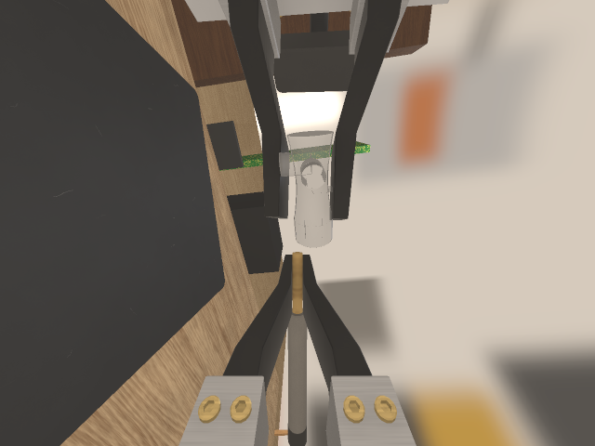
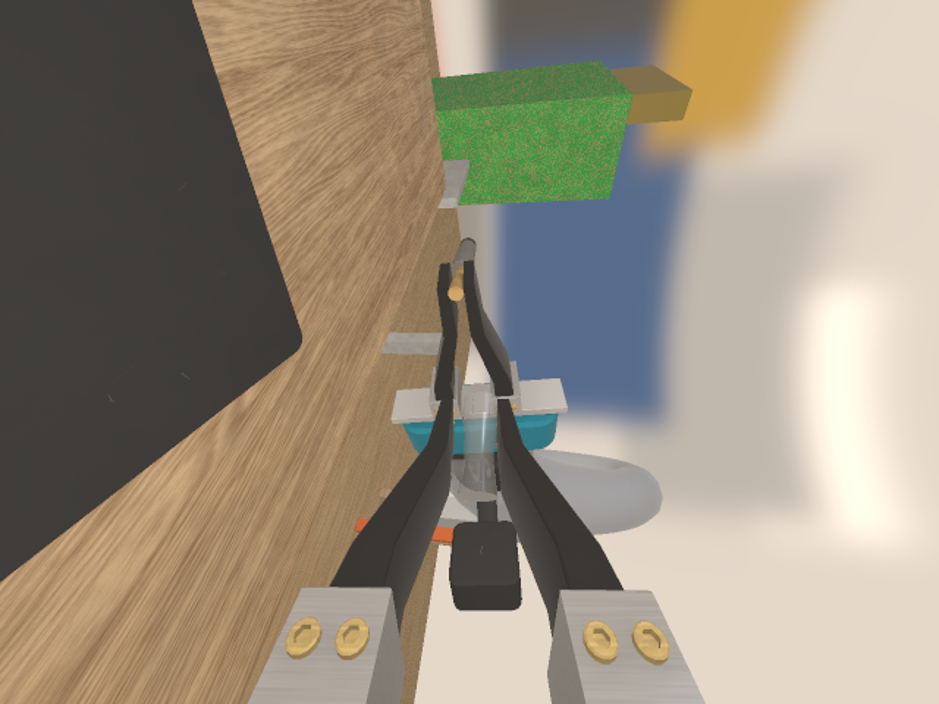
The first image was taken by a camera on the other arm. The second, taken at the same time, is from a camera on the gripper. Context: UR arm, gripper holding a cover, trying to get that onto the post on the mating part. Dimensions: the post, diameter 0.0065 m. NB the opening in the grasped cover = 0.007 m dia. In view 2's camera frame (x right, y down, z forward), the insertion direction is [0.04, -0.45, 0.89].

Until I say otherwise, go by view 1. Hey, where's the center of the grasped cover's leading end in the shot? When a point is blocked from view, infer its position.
(313, 237)
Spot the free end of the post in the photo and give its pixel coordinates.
(297, 252)
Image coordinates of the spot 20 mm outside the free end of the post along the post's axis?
(297, 221)
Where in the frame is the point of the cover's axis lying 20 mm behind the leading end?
(312, 191)
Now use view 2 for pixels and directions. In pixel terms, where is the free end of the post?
(455, 293)
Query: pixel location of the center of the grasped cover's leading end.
(481, 399)
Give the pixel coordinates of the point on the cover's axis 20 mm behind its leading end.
(479, 444)
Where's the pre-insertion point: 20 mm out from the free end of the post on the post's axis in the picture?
(451, 309)
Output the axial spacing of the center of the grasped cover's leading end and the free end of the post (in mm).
16.1
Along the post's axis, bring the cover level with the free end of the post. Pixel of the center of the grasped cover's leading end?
(481, 380)
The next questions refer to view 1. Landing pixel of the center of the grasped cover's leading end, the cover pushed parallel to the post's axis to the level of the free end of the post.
(313, 275)
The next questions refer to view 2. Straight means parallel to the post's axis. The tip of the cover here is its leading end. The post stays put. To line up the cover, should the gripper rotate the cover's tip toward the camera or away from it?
Rotate the tip 26° away from the camera.
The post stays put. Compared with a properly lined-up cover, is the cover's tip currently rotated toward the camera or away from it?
The tip is rotated 26° toward the camera.
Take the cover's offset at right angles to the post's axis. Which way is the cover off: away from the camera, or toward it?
away
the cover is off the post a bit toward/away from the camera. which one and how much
away, 41.4 mm
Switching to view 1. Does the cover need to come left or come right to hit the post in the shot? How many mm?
Left, 8.1 mm
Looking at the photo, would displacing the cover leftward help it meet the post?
Yes
